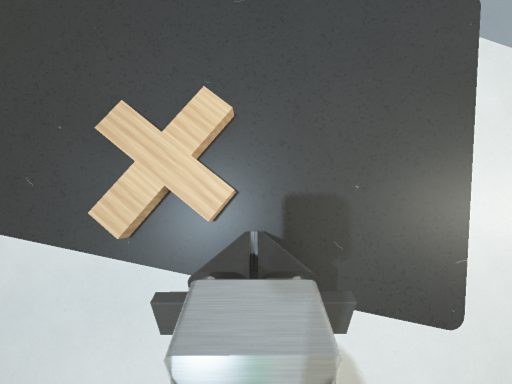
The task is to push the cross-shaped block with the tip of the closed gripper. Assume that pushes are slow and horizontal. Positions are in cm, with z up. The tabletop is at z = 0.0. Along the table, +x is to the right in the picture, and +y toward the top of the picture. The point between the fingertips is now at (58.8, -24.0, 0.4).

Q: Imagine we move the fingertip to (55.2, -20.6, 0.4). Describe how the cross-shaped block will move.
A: It slides along with almost no turn.
